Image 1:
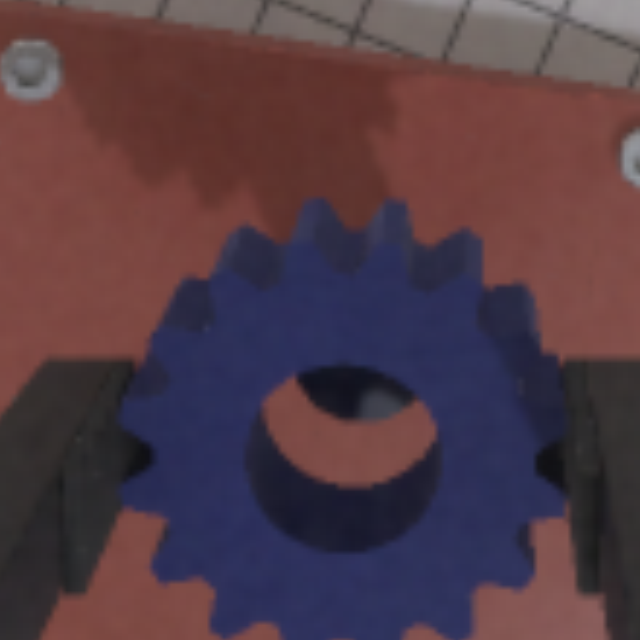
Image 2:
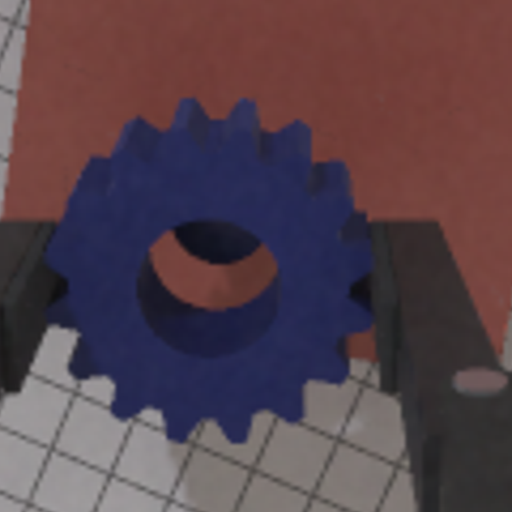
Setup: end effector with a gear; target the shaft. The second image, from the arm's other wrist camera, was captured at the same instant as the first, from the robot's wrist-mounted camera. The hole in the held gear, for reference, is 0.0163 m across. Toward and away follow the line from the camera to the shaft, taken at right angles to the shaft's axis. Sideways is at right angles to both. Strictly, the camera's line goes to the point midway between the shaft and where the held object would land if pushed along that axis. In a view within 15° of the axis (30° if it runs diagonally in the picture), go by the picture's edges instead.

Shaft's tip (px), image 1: (362, 356)
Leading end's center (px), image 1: (353, 399)
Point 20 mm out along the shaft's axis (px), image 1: (365, 432)
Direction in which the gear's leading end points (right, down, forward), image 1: [0.00, -0.16, 0.99]
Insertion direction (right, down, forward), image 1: [-0.06, -0.19, 0.98]
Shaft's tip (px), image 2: (219, 215)
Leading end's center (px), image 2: (216, 245)
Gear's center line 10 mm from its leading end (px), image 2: (211, 273)
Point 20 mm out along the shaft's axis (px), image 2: (200, 262)
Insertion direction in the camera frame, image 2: [0.06, -0.14, 0.99]
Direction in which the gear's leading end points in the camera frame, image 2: [0.00, -0.16, 0.99]
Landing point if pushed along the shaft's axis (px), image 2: (227, 217)
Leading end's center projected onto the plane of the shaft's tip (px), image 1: (352, 354)
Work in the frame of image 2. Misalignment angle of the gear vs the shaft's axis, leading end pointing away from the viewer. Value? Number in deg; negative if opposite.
0
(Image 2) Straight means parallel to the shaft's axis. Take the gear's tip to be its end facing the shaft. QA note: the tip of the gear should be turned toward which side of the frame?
Right
